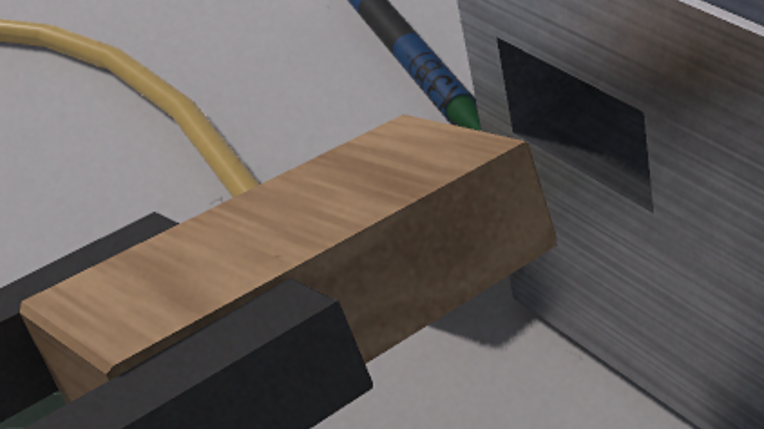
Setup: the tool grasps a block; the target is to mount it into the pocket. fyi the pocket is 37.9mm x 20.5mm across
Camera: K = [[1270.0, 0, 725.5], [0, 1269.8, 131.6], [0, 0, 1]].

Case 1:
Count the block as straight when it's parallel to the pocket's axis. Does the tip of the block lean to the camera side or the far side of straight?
It leans to the far side, by 2°.
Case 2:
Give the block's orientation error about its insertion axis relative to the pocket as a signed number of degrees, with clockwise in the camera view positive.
-15°
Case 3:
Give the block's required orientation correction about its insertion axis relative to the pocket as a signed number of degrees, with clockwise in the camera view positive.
15°
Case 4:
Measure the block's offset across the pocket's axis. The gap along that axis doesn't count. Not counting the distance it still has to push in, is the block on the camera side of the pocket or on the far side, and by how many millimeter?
On the far side, 5 mm.
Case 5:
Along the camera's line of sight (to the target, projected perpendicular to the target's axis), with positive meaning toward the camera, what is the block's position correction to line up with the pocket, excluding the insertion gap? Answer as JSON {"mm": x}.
{"mm": 5}
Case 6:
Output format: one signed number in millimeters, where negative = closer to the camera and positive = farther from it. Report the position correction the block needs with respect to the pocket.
-5
